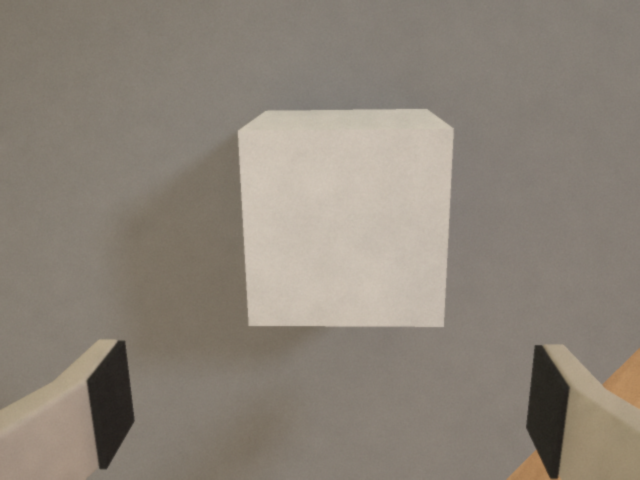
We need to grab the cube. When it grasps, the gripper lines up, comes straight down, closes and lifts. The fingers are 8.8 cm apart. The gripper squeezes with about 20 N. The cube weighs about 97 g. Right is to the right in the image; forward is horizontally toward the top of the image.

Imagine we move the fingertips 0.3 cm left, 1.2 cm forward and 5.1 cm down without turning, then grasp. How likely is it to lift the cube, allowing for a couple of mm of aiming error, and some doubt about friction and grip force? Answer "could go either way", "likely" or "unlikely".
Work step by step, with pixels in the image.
Open fingertips: [176, 255] and [472, 257]
Their height above the table: 1.3 cm
Way in: clear.
The fingers overlap it by 3.4 cm from their tips.
Width at the pads: 4.8 cm
Once gripped, the pads press on it head-on.
Weight: about 97 g
Center of mass: [345, 207], 2.0 cm horizontally from the middle of where it's gripped
The pads can hold that.
Answer: likely
